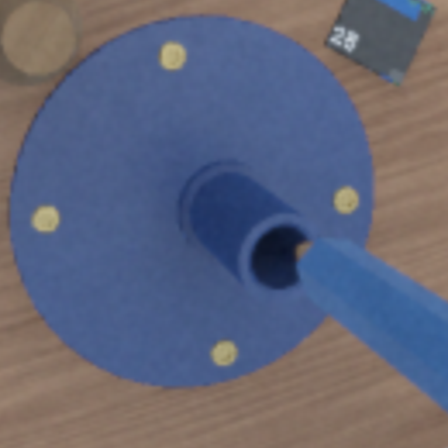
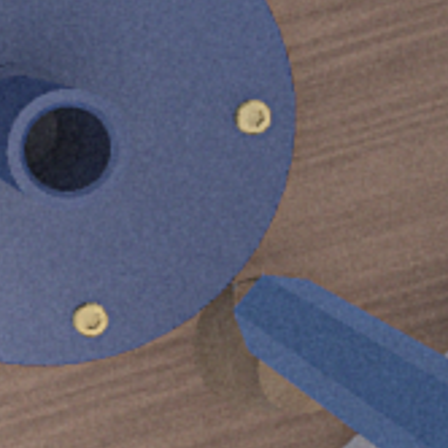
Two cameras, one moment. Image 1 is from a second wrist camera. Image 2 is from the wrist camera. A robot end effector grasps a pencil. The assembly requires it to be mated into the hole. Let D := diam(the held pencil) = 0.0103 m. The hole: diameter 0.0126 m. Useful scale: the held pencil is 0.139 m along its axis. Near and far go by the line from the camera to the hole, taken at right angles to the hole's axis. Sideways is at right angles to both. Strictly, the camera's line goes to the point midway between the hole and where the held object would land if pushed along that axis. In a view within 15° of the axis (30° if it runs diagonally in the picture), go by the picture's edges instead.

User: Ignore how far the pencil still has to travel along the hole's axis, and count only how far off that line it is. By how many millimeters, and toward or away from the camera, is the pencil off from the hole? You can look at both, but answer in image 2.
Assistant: 16.2 mm away from the camera.
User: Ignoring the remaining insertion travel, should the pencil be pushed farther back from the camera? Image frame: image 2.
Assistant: No.
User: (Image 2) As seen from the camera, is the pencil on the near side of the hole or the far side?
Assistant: far
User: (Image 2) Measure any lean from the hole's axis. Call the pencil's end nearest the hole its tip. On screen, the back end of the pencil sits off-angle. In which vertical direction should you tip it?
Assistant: Up
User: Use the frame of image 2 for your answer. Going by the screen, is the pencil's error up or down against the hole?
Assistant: The error is down on the screen.
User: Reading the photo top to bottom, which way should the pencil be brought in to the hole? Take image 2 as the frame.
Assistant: Toward the top
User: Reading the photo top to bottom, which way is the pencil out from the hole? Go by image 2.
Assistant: Toward the bottom
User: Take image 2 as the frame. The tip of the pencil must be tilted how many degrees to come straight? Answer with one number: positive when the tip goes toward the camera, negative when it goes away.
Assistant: -2°
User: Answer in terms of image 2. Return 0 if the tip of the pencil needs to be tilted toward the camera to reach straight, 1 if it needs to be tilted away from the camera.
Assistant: 1
